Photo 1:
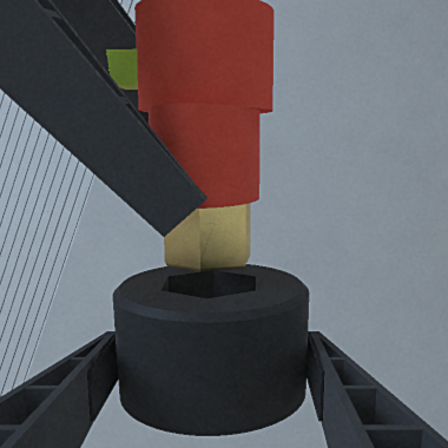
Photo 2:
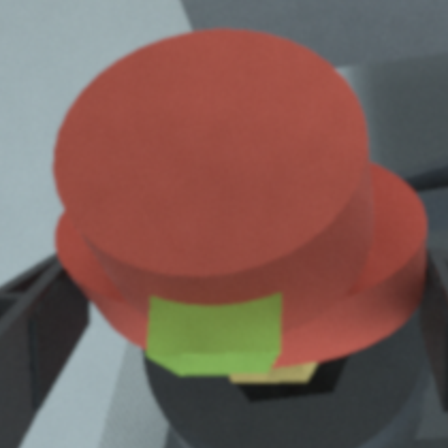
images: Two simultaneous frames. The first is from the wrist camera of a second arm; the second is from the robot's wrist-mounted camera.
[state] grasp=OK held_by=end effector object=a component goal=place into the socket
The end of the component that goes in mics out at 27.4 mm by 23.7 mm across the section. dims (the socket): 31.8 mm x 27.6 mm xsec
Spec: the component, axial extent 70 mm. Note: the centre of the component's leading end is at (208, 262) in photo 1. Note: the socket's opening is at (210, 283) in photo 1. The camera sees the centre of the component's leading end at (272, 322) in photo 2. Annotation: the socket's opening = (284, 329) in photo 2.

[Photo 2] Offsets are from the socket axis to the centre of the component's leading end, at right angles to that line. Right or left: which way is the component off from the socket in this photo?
It's off to the left.
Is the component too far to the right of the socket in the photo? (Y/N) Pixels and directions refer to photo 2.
N
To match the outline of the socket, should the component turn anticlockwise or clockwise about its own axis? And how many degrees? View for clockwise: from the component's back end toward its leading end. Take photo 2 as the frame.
anticlockwise, 6°
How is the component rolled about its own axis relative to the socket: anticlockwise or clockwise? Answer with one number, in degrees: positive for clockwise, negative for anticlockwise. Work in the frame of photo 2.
+6
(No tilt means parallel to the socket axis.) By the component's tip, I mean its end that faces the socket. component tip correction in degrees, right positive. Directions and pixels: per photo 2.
-3
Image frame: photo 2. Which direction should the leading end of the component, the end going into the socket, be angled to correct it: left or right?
left
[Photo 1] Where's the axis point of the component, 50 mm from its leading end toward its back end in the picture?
(206, 87)
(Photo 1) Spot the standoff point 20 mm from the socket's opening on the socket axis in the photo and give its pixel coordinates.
(209, 217)
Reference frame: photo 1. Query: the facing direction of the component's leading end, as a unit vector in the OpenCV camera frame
[0.00, 0.97, 0.25]
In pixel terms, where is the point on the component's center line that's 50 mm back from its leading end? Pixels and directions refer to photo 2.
(231, 208)
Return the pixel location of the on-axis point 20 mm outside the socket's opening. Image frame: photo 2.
(277, 291)
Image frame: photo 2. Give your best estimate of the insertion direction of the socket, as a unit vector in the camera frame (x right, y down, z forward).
[0.04, 0.47, 0.88]
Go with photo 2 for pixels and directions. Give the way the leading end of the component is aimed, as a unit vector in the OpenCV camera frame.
[0.08, 0.46, 0.88]
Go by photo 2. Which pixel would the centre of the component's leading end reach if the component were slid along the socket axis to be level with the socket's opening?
(274, 333)
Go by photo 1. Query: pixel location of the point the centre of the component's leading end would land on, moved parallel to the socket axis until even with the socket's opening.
(209, 281)
